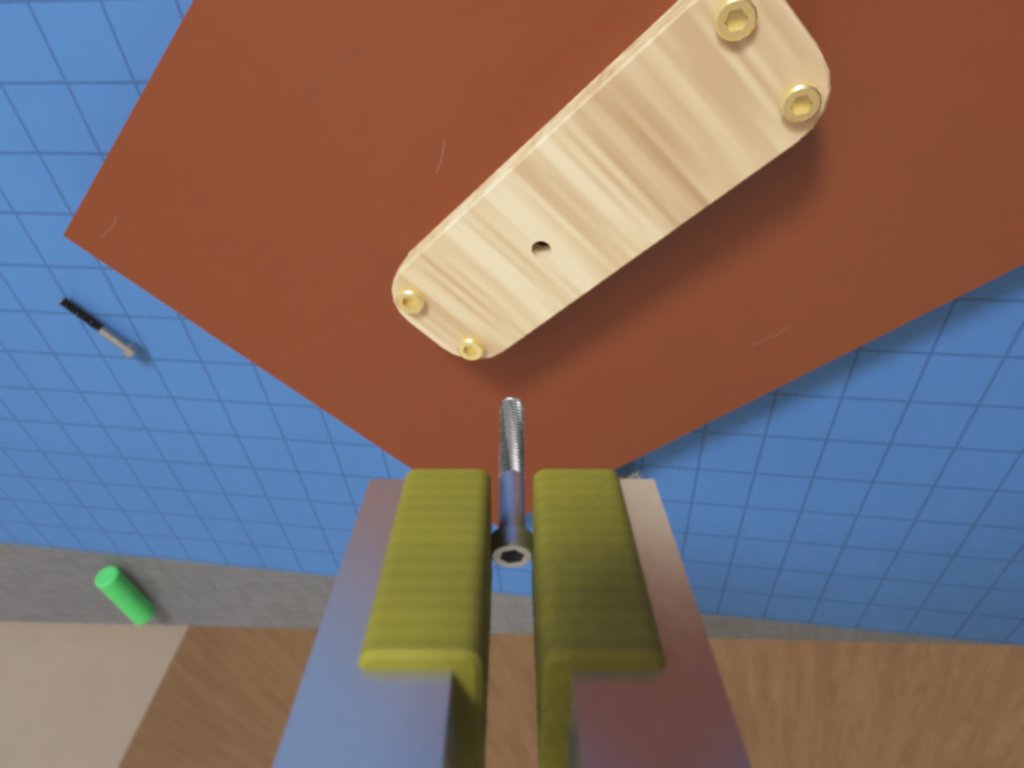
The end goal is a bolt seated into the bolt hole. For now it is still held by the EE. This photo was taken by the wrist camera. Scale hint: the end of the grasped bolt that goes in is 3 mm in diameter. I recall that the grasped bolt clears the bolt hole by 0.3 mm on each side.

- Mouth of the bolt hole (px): (541, 249)
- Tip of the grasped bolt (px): (511, 404)
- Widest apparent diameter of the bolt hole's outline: 20 px
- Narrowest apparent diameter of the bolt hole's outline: 17 px
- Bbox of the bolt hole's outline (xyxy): [531, 240, 551, 258]
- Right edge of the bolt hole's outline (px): (551, 251)
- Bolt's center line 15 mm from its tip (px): (511, 501)
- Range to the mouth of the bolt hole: 12.9 cm
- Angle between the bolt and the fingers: 20 degrees
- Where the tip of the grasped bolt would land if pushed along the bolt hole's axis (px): (550, 217)
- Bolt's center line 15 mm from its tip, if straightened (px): (492, 500)

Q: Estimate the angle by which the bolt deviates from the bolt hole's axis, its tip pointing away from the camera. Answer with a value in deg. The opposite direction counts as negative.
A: 1

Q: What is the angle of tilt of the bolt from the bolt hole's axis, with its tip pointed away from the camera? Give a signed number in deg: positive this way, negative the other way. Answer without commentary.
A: 1

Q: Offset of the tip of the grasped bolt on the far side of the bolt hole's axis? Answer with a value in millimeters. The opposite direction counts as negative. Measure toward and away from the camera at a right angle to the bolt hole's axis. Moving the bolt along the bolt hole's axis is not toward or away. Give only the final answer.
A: -6.6

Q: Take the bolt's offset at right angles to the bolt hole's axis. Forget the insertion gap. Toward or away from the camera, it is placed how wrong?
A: Too much toward the camera

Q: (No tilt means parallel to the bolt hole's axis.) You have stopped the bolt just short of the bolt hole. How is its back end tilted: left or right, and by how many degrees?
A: Right, 8°
